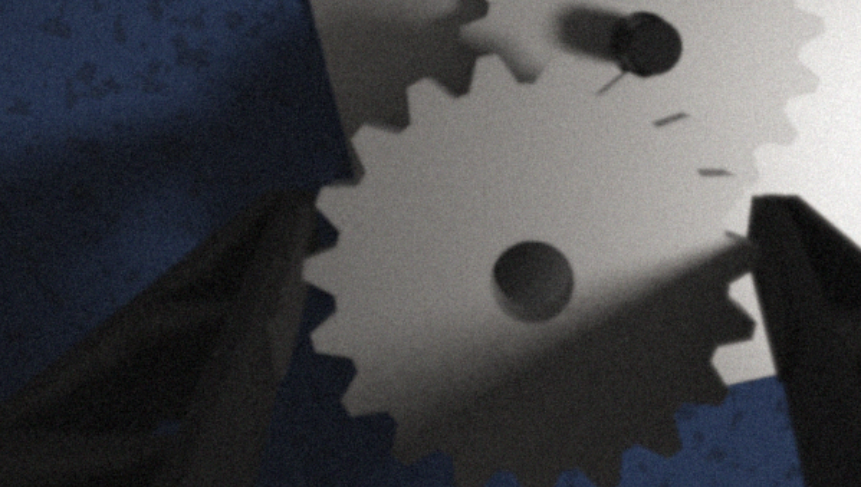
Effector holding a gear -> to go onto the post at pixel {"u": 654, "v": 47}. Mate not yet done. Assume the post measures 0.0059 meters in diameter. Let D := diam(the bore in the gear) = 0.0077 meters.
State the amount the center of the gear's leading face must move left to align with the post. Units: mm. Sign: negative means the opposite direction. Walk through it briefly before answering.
Leading end at (532, 267), post at (654, 47)
Gap along the axis ≈ 8.4 mm
Pushed straight on, it lands at (532, 250)
Its miss has a component of 120.6 px left
Scale that way ≈ 9.64 px/mm
Offset = 120.6 / 9.64 = 12.5 mm
Final answer: -12.5
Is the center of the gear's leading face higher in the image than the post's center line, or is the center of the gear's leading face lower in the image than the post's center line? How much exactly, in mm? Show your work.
Leading end at (532, 267), post at (654, 47)
Gap along the axis ≈ 8.4 mm
Pushed straight on, it lands at (532, 250)
Its miss has a component of 203.5 px toward the bottom of the picture
Scale that way ≈ 9.57 px/mm
Offset = 203.5 / 9.57 = 21.3 mm
Final answer: Lower, 21.3 mm
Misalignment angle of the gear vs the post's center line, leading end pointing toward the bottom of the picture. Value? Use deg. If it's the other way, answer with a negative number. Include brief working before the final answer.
Leading end at (532, 267)
10 mm back along its center line: (532, 287)
If it were straight, that would be at (531, 291)
The difference has a component of 4.0 px toward the top of the picture
At about 10.98 px/mm, that's 4.0 / 10.98 = 0.4 mm
Its back end leans asin(0.4 / 10) = 2° that way, so its leading end points toward the bottom of the picture
Final answer: 2
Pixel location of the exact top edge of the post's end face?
(655, 23)
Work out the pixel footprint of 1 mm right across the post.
9.8
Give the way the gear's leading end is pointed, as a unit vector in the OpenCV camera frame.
[0.01, -0.10, 1.00]
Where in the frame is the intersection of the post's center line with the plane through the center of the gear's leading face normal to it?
(663, 49)
